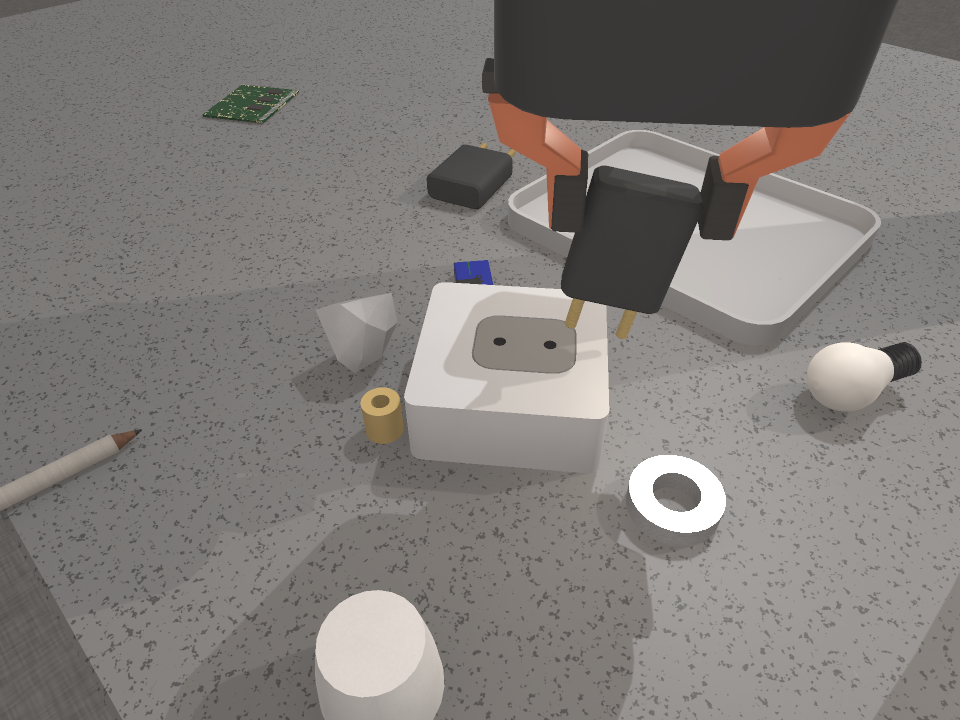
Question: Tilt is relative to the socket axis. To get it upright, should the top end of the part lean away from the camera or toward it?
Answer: toward
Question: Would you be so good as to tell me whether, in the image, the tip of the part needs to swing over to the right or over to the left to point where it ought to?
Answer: It needs to swing 10° over to the right.
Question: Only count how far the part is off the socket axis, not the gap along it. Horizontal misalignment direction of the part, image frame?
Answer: right
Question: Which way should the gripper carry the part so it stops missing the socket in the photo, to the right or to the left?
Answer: It should carry it to the left.
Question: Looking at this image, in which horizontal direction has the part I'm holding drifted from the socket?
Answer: To the right.
